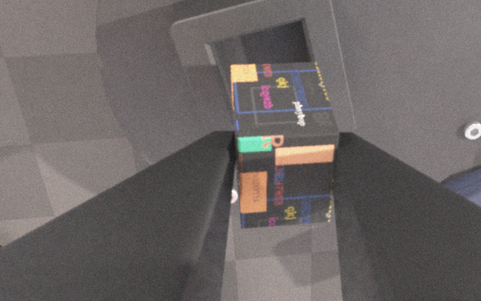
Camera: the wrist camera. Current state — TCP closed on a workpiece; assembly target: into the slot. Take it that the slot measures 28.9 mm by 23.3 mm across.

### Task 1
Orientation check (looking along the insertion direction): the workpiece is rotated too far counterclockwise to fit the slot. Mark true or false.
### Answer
False
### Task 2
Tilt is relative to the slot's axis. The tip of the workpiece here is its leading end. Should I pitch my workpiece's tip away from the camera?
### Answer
Yes.
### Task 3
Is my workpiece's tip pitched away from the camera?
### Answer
No.
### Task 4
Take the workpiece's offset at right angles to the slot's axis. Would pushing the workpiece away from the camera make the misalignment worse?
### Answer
Yes
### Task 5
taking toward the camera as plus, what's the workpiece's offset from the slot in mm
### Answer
-0.9 mm
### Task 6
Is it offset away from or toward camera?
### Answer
Away
